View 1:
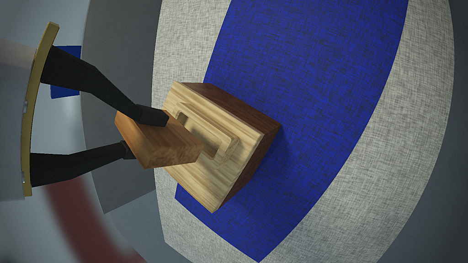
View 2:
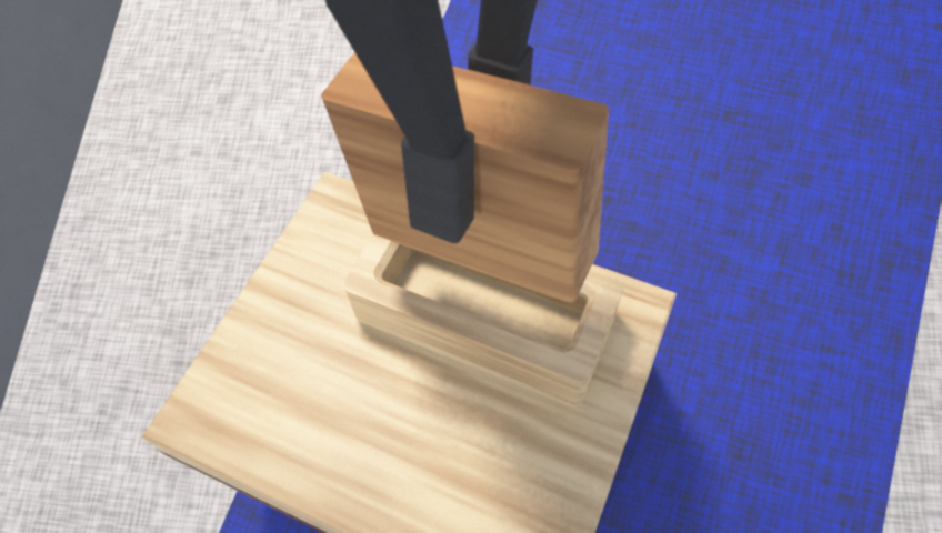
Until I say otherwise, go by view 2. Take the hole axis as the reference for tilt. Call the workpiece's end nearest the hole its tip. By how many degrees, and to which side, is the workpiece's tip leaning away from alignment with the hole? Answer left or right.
3.8 degrees, right

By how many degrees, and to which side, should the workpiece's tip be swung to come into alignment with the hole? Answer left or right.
3.8 degrees, left

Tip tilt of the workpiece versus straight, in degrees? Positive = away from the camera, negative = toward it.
-2.5°
